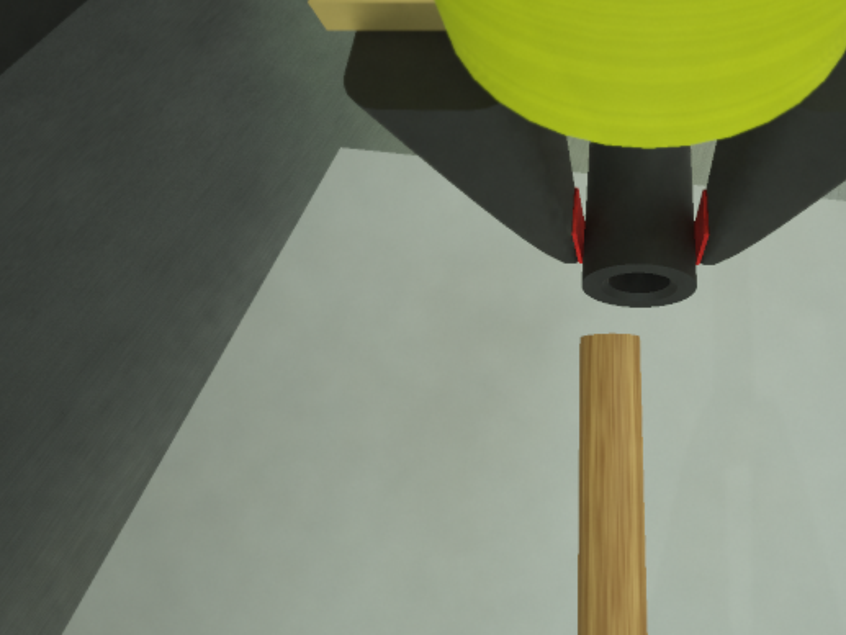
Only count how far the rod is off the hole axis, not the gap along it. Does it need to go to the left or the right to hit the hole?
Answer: right
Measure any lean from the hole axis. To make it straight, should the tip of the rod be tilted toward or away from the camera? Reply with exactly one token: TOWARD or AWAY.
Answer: AWAY
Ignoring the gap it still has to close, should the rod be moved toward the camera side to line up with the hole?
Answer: Yes
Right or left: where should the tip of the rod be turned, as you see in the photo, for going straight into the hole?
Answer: right
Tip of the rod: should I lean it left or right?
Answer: Right.
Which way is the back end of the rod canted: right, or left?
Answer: It's canted right.
